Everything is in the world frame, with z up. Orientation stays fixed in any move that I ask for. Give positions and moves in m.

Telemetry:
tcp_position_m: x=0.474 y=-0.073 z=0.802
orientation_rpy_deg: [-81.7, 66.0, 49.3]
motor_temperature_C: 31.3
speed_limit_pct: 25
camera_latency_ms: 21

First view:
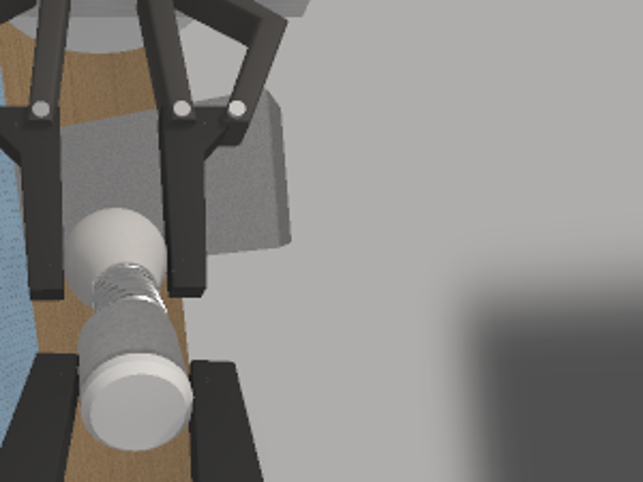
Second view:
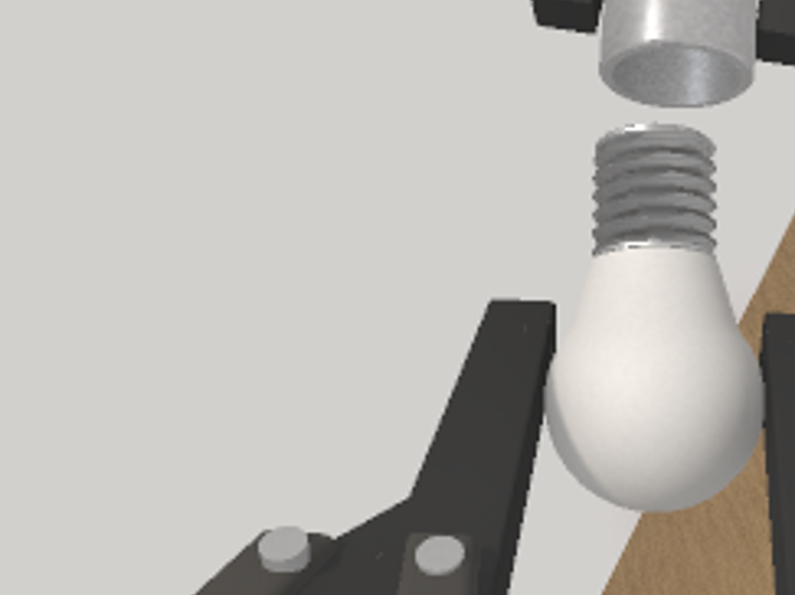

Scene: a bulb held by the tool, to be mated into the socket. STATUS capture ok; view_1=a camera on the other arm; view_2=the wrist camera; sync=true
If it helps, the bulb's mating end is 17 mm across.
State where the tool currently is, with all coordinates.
x=0.474 y=-0.073 z=0.802

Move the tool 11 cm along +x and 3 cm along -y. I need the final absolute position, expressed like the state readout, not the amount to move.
x=0.584 y=-0.103 z=0.802
